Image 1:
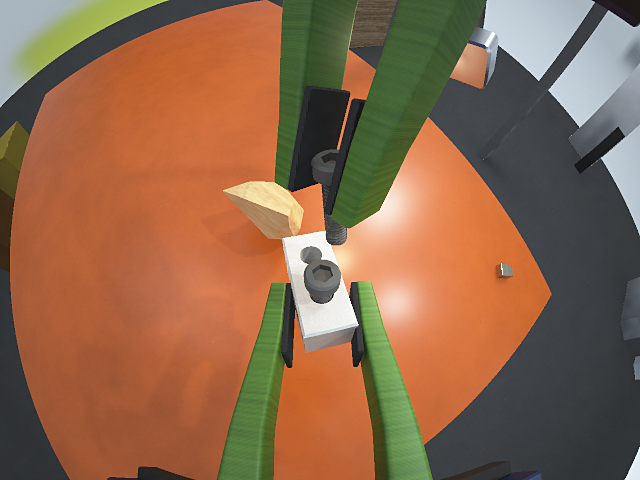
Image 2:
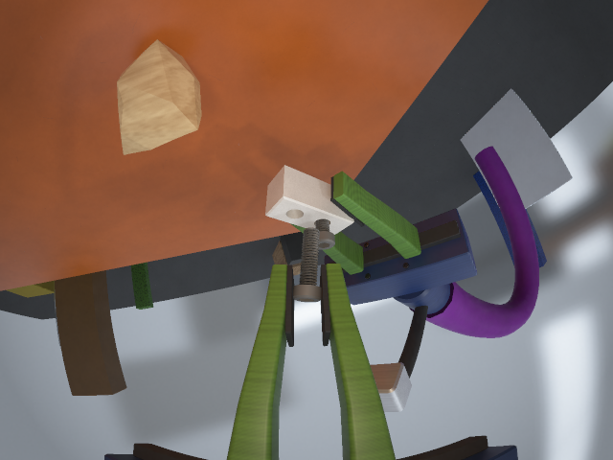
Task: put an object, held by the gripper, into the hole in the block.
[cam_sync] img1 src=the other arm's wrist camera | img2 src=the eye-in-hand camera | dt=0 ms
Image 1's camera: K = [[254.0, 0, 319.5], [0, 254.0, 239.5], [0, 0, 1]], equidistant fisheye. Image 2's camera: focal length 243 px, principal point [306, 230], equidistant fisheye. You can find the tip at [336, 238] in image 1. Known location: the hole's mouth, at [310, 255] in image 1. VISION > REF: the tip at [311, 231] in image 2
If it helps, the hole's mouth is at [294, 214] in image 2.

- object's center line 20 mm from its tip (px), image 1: [334, 194]
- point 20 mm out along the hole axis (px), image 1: [310, 221]
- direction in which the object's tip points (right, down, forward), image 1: [0.07, 0.67, 0.74]
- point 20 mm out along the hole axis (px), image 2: [294, 248]
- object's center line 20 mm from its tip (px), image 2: [308, 271]
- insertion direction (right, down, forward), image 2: [-0.02, -0.87, 0.49]
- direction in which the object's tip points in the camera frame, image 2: [0.07, -0.88, 0.46]
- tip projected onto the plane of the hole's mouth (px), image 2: [310, 208]
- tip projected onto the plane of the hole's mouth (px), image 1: [334, 258]
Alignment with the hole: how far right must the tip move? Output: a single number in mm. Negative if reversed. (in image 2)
-8.3
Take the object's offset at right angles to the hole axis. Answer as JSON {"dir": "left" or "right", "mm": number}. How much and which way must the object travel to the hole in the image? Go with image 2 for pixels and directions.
{"dir": "left", "mm": 8.3}
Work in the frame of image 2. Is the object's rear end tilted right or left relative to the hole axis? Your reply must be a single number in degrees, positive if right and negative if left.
-5
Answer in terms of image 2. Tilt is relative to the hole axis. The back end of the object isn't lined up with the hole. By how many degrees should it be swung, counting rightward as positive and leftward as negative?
+5°
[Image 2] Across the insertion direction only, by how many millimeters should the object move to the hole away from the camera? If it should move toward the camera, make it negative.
+5.1 mm
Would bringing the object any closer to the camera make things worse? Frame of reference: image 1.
Yes
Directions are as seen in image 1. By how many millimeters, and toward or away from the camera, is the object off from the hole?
1.5 mm toward the camera.
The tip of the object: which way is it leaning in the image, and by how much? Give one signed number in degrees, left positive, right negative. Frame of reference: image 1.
-5°
